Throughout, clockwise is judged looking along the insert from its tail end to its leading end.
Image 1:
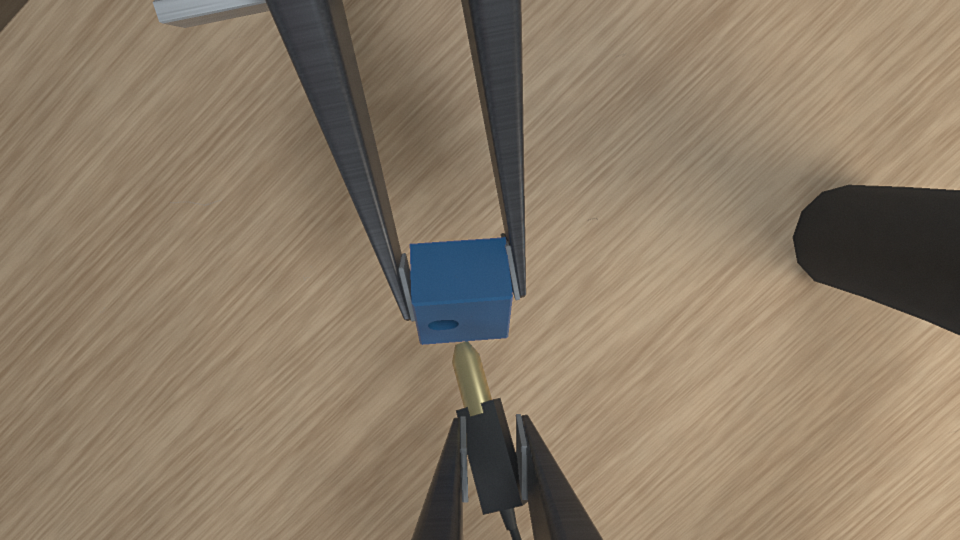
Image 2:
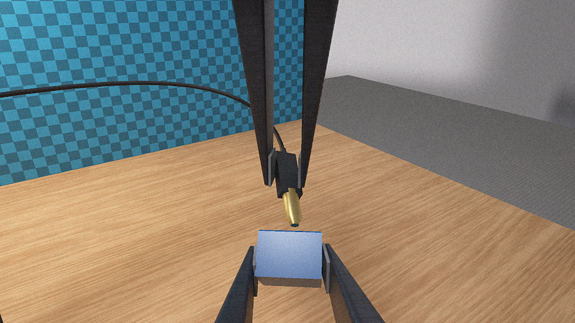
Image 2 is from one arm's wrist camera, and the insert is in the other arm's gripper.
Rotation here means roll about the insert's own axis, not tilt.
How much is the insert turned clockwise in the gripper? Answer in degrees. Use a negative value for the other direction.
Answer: -24

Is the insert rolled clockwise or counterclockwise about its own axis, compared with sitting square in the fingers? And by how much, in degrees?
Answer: Counterclockwise, 24°
